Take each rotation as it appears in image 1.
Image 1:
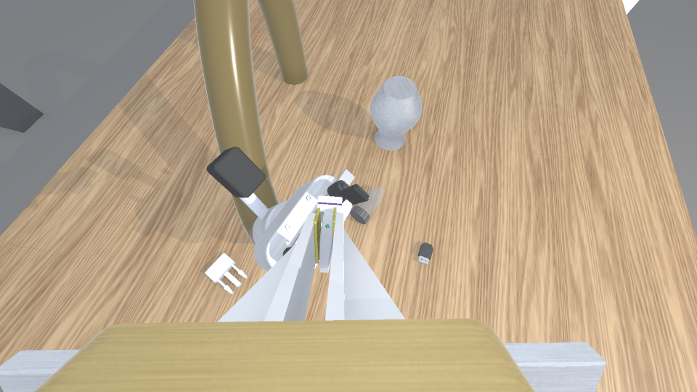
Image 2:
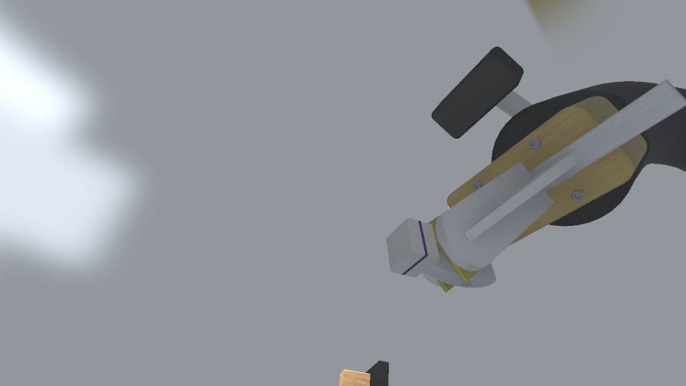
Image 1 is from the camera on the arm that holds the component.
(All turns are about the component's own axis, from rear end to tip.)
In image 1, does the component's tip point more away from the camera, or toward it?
Away
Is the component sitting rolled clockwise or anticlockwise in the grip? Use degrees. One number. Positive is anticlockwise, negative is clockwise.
-4
